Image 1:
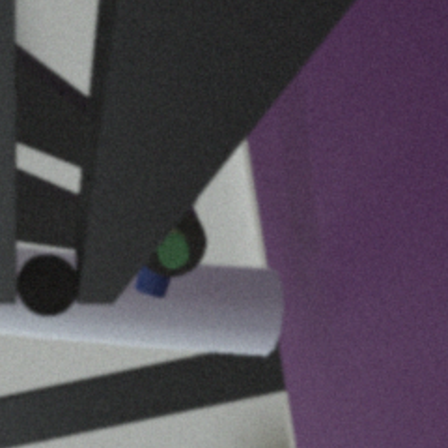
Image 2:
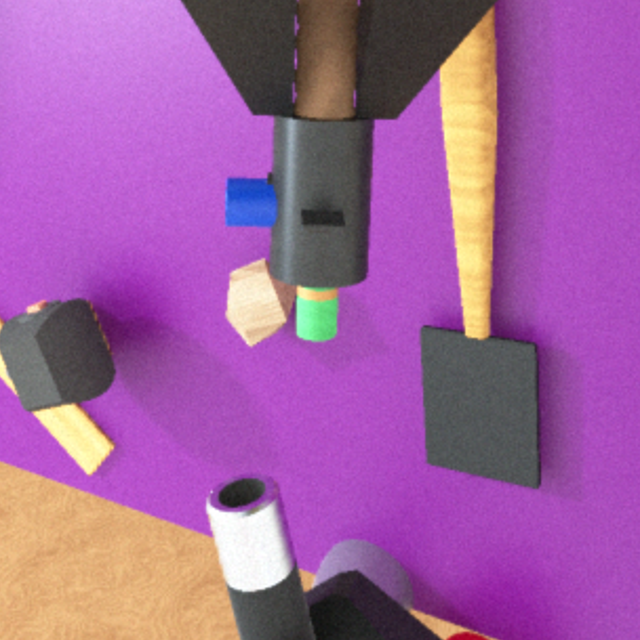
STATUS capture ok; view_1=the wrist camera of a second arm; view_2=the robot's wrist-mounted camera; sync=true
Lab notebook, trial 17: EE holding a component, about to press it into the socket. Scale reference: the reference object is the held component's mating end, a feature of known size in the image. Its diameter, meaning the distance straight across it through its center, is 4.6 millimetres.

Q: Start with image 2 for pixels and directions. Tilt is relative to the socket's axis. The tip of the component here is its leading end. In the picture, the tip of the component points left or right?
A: left

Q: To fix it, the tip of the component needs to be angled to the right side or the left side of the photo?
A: It needs to be angled to the right side.

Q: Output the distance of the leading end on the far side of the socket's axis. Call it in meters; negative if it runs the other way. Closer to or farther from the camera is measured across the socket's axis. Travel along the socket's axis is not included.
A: 0.0169

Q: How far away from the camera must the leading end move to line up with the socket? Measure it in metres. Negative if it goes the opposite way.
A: -0.0169

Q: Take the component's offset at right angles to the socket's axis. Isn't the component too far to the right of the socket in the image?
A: Yes
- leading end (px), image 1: x=174, y=253
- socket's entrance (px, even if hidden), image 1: x=42, y=280
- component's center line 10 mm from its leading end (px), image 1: x=170, y=239
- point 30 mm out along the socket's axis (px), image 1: x=38, y=275
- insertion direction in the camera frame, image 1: [0.00, 0.06, -1.00]
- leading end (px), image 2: x=316, y=333
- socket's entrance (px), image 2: x=241, y=492
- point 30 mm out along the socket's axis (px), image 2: x=171, y=209
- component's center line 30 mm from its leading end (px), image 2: x=325, y=74
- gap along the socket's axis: 0.0069 m
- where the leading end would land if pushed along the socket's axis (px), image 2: x=328, y=387
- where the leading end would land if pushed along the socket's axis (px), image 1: x=182, y=253
